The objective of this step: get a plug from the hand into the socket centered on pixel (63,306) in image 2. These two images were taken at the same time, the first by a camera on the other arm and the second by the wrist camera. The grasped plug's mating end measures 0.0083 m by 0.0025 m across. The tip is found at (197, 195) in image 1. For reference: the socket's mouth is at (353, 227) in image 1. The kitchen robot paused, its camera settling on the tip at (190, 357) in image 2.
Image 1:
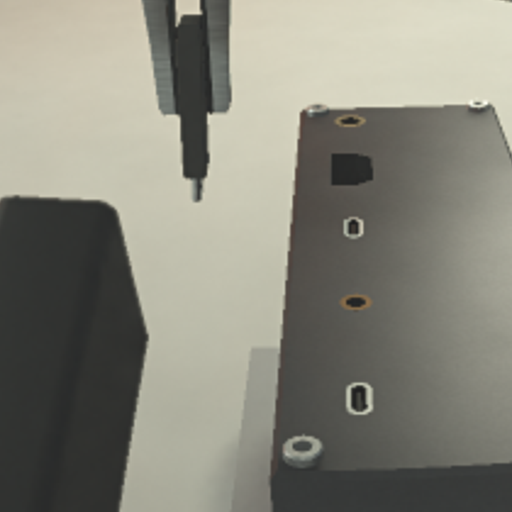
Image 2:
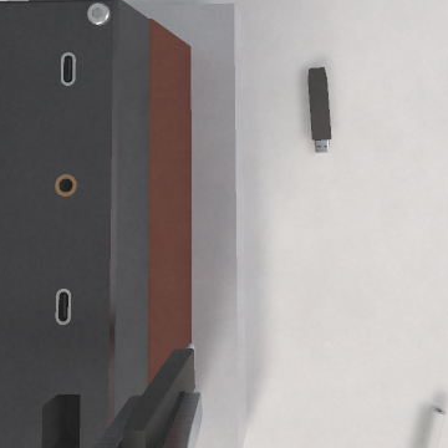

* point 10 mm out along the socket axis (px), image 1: (352, 190)
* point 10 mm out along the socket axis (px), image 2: (46, 318)
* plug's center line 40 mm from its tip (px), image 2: (144, 434)
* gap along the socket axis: 2.6 mm
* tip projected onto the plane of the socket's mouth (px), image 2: (192, 354)
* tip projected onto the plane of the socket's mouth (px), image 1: (198, 204)
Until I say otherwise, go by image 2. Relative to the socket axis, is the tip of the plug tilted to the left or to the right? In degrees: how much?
right, 1 degree
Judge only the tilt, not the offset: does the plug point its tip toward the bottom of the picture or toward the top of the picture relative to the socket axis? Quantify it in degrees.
down, 1 degree
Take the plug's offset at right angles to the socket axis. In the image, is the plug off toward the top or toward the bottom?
Bottom
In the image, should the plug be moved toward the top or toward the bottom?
Top
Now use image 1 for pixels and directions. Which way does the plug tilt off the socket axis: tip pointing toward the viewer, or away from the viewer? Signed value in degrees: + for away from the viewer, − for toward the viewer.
1
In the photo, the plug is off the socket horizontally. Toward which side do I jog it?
The right side
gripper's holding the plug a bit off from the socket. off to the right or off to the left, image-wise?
to the left
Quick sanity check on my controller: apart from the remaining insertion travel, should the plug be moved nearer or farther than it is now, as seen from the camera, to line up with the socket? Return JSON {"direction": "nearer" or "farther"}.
{"direction": "nearer"}
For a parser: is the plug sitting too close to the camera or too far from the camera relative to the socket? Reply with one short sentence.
It is too far from the camera.
